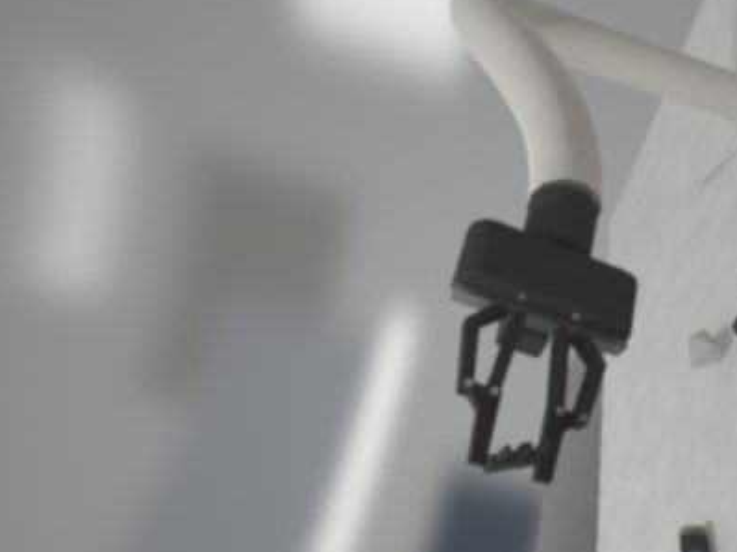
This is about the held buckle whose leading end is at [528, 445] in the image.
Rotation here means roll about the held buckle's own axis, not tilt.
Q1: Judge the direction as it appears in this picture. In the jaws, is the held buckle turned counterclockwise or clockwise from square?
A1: Counterclockwise

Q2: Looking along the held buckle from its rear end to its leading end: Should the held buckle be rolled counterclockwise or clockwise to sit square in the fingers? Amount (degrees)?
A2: Counterclockwise, 23°

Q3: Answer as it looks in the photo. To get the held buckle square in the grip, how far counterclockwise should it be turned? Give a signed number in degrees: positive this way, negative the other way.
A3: -23
